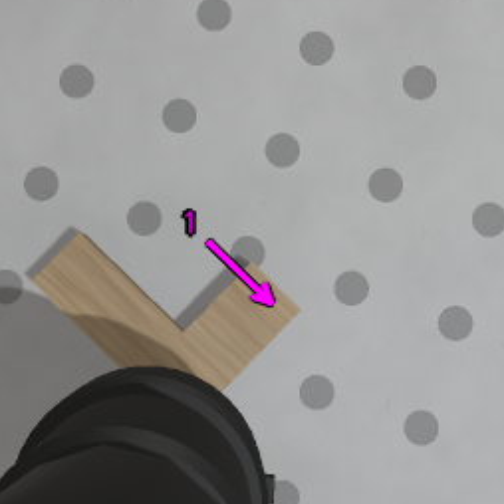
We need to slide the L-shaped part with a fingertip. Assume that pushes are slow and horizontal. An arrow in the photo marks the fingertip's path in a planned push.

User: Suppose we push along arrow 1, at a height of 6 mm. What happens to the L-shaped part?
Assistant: It slides, and turns clockwise by about 25° (seen from above).
